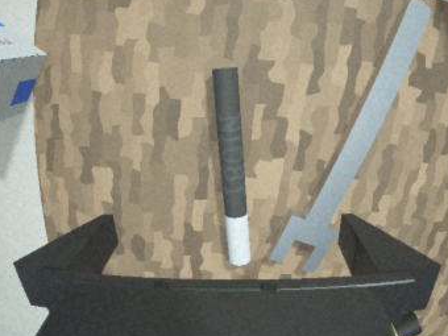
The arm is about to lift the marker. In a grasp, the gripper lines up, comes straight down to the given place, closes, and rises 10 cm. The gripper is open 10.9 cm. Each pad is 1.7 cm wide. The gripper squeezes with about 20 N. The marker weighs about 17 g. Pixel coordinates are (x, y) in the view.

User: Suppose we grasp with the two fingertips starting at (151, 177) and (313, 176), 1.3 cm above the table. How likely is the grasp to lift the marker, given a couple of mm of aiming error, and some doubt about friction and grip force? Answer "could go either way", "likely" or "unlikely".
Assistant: could go either way
